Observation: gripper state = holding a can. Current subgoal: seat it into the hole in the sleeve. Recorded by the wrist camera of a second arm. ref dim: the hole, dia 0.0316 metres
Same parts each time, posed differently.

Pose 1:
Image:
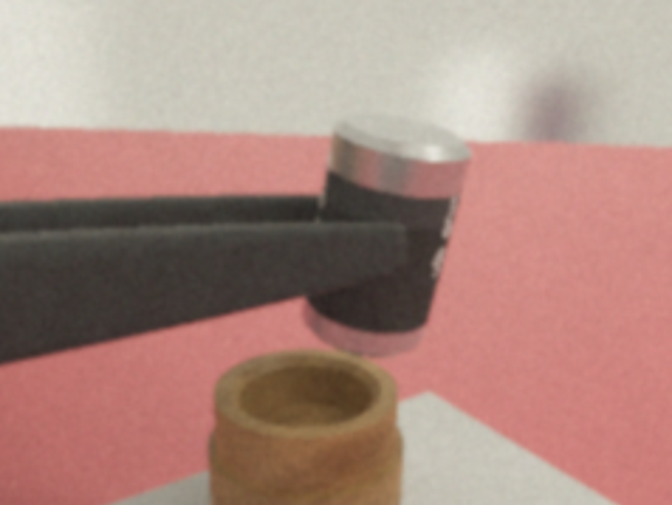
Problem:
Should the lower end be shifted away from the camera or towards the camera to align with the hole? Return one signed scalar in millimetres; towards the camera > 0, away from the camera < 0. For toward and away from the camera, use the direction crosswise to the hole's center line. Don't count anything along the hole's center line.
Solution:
-1.5
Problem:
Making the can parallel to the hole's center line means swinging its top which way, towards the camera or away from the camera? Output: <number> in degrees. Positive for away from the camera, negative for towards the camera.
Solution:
5
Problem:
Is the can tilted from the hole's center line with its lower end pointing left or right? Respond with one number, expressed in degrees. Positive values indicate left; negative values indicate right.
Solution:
9

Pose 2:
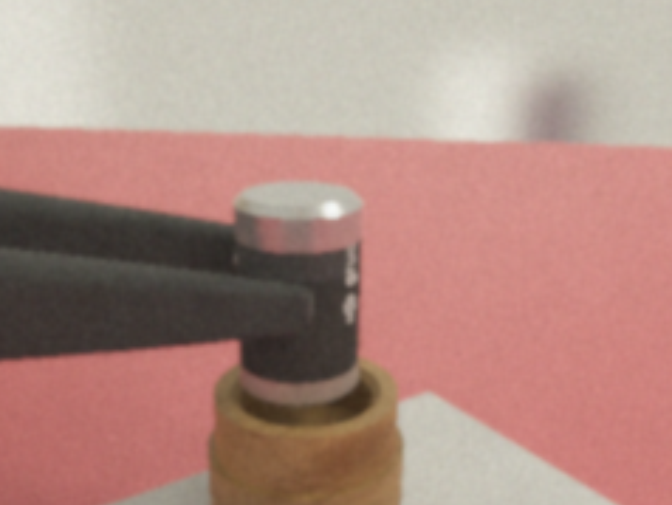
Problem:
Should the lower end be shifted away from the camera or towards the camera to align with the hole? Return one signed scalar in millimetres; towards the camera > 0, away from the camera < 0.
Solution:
2.6
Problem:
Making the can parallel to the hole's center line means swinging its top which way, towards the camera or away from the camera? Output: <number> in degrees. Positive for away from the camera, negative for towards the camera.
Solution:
0
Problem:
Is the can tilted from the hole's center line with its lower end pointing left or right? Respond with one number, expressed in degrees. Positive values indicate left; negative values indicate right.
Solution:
0

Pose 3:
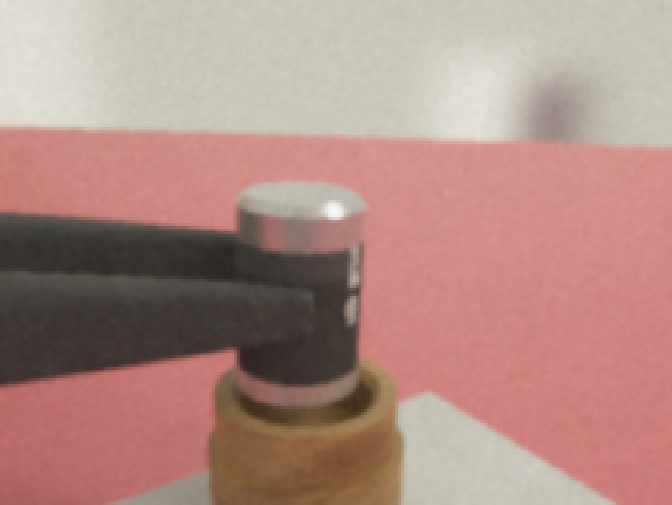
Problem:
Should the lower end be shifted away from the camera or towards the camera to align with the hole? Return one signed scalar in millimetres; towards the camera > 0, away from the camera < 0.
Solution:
0.5
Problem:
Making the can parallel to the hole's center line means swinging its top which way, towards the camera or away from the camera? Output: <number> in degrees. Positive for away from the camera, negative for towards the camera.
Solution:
-1
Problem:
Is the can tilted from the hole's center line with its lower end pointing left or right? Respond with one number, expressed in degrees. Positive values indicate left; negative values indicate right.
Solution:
2

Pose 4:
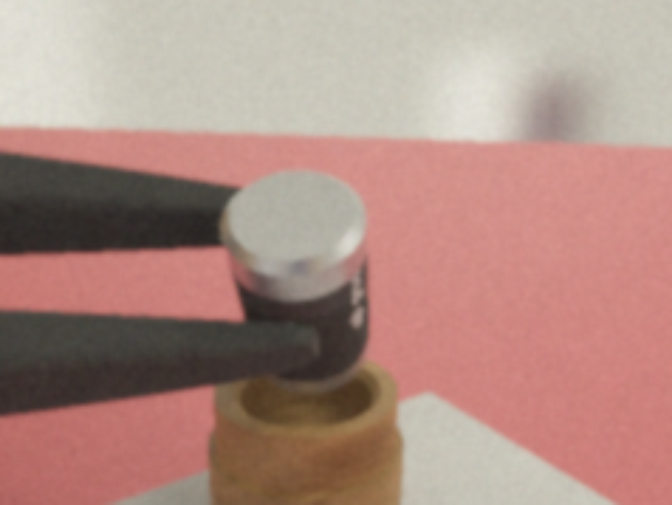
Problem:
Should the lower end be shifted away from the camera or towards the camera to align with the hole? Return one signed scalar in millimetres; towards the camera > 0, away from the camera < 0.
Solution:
7.2
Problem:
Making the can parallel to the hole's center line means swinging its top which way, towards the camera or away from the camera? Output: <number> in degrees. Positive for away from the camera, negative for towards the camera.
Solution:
31
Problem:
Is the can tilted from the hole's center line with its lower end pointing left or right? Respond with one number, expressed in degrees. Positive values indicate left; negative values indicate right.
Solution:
-5

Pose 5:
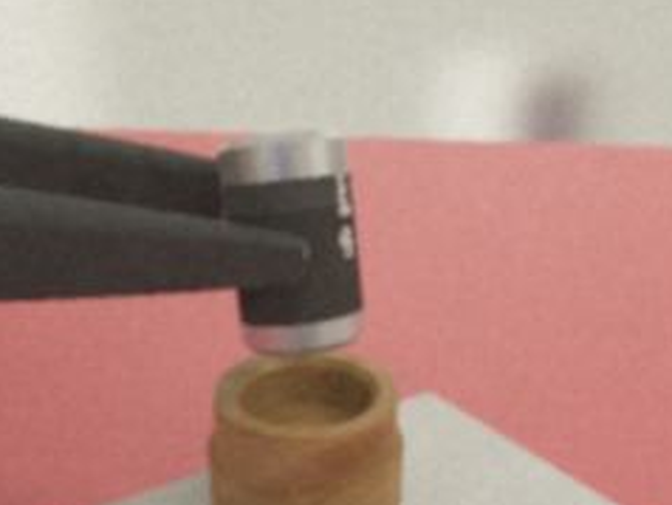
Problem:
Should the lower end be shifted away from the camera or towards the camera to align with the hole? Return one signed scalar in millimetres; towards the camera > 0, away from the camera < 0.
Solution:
-2.2
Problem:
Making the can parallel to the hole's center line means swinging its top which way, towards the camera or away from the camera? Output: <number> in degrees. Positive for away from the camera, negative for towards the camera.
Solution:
-11
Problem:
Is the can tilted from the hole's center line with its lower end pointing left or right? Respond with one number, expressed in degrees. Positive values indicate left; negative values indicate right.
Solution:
-6

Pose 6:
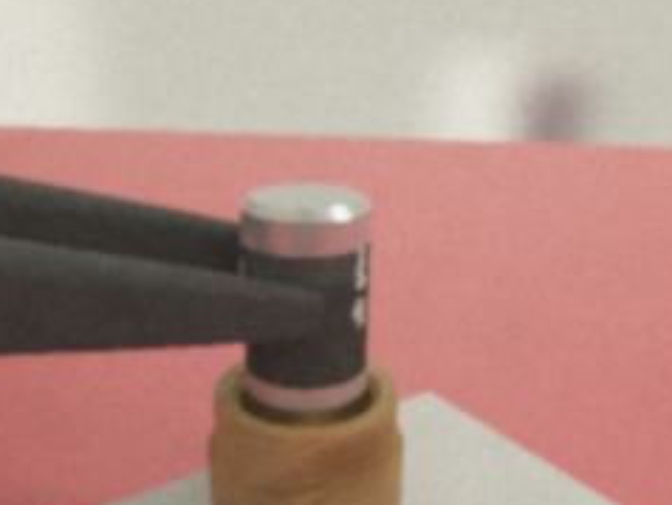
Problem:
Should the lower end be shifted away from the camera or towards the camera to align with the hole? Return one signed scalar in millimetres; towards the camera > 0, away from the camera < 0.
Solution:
-0.1
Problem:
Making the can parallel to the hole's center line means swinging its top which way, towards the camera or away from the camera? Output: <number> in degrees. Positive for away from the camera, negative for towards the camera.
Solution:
0
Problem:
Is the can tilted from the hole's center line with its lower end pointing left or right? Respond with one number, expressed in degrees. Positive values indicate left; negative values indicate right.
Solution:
0
